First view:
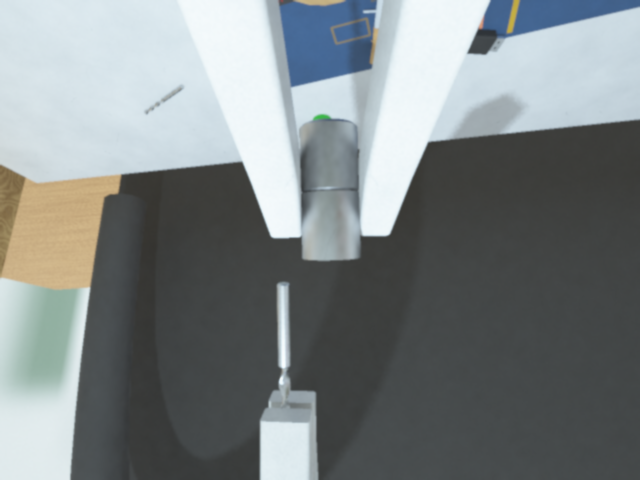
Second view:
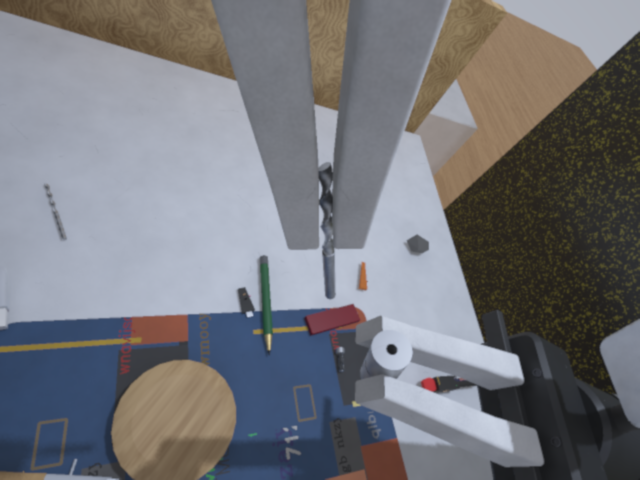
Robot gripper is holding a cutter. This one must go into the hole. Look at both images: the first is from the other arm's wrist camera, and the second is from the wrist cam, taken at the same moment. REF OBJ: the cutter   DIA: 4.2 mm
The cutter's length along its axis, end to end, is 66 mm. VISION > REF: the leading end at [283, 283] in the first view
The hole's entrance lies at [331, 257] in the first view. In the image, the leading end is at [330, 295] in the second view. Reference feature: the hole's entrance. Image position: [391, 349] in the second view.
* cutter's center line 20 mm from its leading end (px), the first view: [284, 339]
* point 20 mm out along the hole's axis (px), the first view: [333, 330]
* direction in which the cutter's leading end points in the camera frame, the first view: [0.00, -0.99, -0.12]
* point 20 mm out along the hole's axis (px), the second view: [403, 329]
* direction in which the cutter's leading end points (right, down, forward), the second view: [0.05, 0.60, 0.80]
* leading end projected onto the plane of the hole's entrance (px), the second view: [328, 306]
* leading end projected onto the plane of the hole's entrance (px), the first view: [282, 252]
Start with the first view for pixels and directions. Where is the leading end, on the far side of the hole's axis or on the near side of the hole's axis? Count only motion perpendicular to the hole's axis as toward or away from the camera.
far side
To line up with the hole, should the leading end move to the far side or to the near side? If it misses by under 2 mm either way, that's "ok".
near side
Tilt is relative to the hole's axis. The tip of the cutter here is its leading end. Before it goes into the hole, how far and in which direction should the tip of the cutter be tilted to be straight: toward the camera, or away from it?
5° away from the camera
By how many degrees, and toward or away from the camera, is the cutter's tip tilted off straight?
5 degrees, toward the camera.
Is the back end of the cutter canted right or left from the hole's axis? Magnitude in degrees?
1 degree left
